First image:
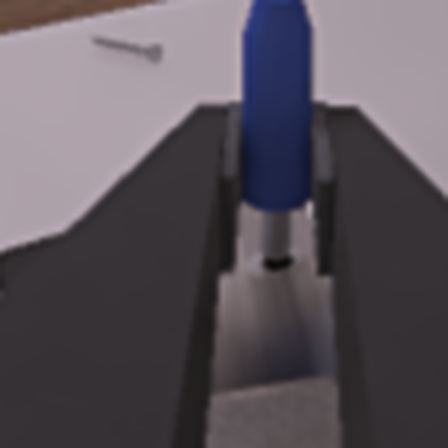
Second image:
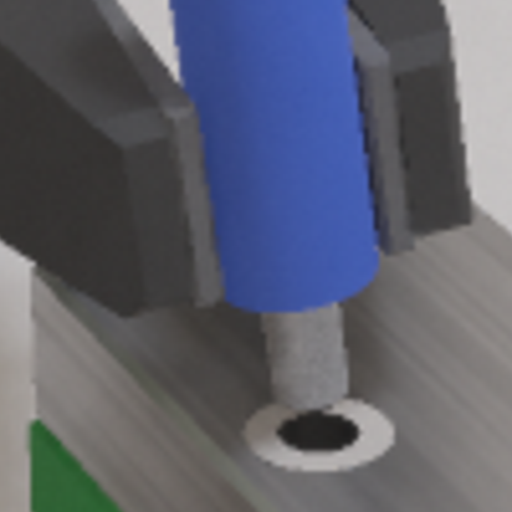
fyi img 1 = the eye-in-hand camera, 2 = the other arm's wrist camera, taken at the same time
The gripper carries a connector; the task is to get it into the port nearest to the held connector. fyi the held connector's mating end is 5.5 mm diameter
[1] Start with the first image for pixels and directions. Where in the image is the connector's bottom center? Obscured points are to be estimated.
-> (275, 255)
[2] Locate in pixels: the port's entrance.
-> (277, 262)
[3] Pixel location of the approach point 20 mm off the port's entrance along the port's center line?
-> (265, 156)
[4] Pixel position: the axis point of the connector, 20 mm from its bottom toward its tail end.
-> (277, 147)
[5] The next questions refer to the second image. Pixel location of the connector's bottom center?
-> (312, 399)
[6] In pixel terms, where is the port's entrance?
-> (318, 433)
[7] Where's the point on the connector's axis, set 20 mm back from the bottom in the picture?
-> (279, 160)
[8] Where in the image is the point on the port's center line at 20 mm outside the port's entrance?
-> (316, 188)
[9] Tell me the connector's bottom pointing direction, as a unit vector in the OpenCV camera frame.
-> [0.16, 0.87, 0.46]
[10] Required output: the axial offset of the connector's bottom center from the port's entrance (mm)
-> 2.2
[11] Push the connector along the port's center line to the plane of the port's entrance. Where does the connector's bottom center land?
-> (313, 425)
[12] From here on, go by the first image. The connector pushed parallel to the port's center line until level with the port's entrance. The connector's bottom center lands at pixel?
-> (277, 266)
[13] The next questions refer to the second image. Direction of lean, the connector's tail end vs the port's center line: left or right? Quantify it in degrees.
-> 6 degrees left
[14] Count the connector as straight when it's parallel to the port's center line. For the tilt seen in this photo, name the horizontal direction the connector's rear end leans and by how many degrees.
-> Left, 6°
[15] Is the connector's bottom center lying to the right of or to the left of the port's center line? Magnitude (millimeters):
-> 0.4 mm left
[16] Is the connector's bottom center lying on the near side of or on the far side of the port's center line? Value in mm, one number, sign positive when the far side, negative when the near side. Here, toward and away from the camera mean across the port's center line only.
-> 1.2
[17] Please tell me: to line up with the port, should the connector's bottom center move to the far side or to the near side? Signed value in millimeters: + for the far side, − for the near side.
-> -1.2
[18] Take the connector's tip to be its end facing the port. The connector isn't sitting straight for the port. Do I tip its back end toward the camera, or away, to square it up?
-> Away
